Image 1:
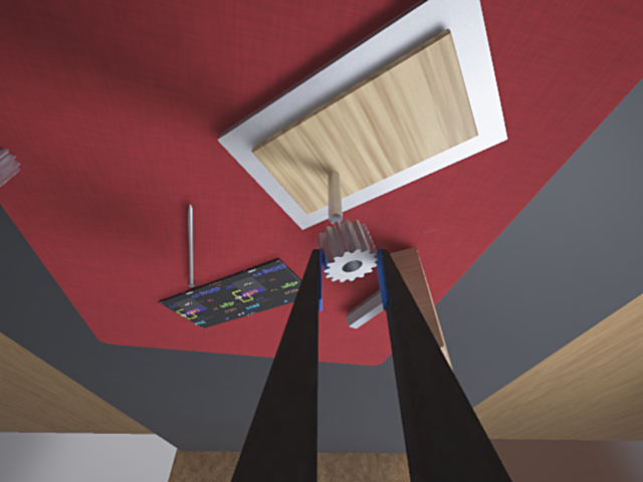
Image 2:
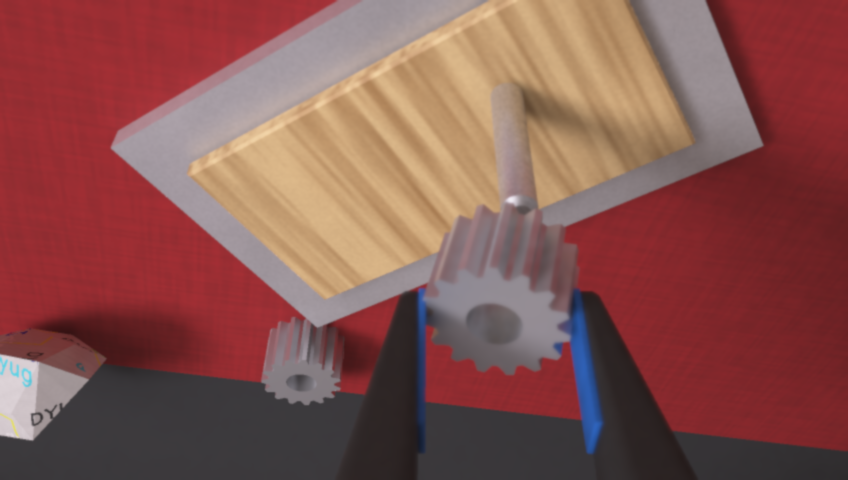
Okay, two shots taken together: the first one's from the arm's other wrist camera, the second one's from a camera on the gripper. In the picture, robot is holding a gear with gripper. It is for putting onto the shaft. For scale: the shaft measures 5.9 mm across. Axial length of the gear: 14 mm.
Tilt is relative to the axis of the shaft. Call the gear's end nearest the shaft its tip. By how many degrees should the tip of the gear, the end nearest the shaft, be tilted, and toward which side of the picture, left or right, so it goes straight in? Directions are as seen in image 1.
13° to the right

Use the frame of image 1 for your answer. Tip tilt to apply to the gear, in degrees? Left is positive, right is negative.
-13°

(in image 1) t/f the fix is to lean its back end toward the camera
true

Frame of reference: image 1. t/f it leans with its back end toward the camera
false

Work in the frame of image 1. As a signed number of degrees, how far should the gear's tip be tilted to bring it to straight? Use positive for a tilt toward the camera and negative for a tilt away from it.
-6°

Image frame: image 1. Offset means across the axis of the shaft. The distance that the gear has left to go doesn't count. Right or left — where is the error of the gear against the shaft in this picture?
Right
